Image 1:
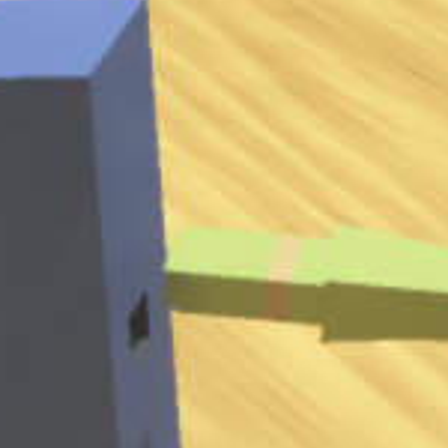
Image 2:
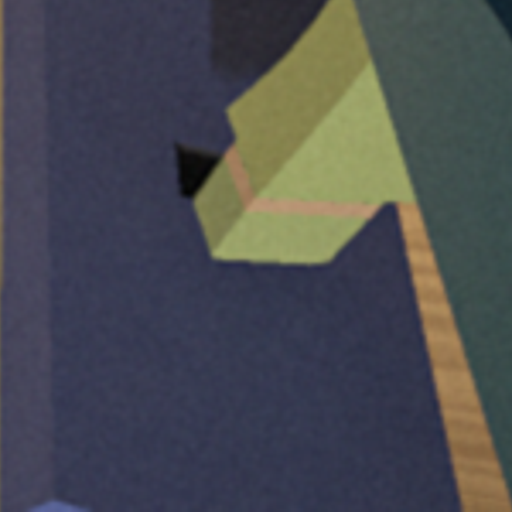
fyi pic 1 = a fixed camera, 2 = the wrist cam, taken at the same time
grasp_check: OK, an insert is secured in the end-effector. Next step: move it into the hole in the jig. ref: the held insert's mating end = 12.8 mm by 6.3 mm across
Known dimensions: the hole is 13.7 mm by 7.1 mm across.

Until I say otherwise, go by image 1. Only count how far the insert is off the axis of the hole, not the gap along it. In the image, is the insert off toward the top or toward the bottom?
Top

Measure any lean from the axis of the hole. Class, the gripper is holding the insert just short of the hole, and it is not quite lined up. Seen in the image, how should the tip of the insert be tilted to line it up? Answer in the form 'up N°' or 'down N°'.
down 6.1°

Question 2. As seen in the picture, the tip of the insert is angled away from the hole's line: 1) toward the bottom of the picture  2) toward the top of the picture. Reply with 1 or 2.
2

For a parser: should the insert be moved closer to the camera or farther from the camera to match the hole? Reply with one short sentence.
It should be moved farther from the camera.

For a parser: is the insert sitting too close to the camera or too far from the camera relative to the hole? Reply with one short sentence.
It is too close to the camera.

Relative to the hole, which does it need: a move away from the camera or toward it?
away

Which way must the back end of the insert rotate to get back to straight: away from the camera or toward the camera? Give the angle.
Toward the camera, 4.5°
